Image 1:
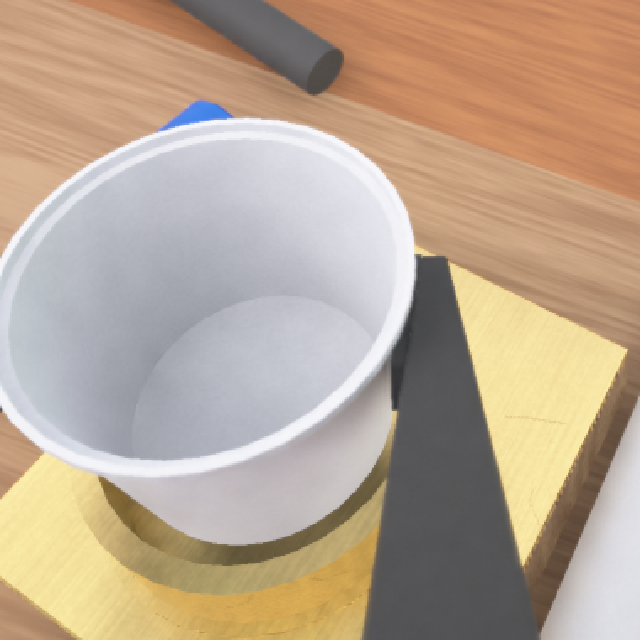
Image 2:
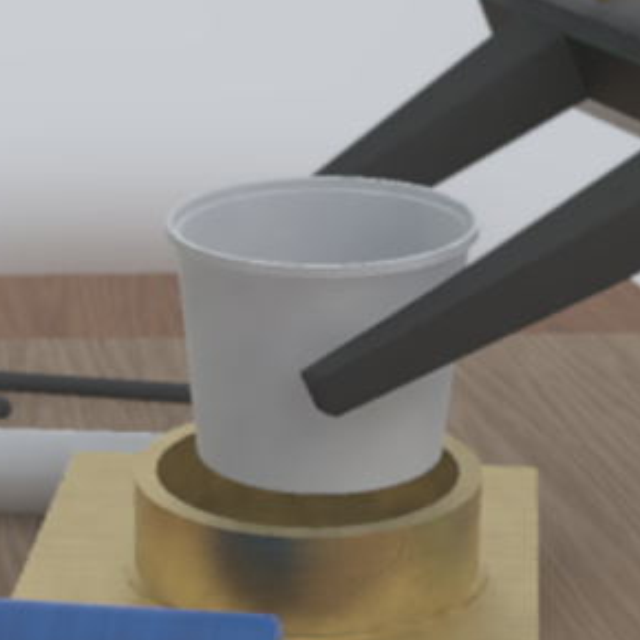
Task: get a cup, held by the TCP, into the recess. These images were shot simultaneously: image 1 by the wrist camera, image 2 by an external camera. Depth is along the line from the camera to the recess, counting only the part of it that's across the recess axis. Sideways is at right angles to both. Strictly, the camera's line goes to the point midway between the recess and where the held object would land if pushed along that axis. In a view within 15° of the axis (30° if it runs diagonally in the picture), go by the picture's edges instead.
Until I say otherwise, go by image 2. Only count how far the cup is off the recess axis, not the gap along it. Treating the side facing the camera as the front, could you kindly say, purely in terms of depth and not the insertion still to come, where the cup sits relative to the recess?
Behind it
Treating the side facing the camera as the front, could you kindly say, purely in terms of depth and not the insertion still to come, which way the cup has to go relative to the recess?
Toward the front
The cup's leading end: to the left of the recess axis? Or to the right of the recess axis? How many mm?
2 mm right
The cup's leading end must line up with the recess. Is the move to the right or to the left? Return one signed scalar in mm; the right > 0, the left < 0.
-2
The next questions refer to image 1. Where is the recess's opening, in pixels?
(260,395)
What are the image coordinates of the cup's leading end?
(264,406)
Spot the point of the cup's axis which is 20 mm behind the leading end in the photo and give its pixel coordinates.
(242,351)
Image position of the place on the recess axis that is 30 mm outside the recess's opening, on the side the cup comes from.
(225,309)
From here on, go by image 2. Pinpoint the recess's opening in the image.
(306,467)
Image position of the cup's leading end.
(319,446)
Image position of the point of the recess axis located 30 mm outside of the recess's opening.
(309,313)
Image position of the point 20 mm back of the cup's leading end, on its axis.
(320,345)
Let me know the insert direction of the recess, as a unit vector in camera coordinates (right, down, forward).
[0.03, 0.91, 0.41]
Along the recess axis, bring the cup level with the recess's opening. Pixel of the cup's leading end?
(318,461)
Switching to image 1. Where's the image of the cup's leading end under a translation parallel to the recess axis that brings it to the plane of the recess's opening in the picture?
(267,413)
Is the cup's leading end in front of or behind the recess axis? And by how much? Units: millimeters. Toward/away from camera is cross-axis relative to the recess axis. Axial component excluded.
4 mm in front
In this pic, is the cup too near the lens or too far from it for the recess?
Too near
